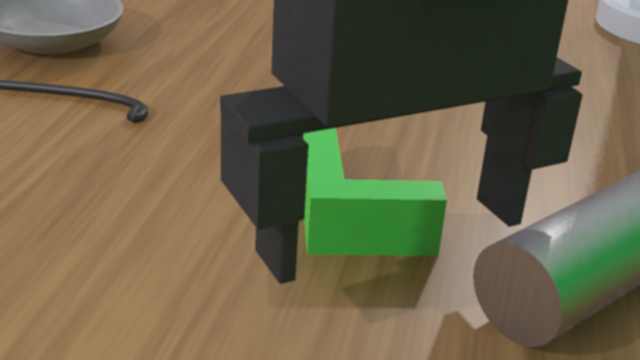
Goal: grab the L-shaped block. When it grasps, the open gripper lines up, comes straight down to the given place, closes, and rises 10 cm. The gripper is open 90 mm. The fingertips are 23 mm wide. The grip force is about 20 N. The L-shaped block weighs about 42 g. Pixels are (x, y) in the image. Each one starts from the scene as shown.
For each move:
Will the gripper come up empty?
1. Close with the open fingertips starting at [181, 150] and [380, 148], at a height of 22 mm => No.
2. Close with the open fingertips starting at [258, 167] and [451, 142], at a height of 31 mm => Yes.
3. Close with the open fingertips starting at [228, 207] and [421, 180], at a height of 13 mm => No.
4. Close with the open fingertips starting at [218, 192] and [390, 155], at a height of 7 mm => No.
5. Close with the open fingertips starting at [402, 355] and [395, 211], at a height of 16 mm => Yes.
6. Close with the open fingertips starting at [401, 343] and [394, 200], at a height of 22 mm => Yes.
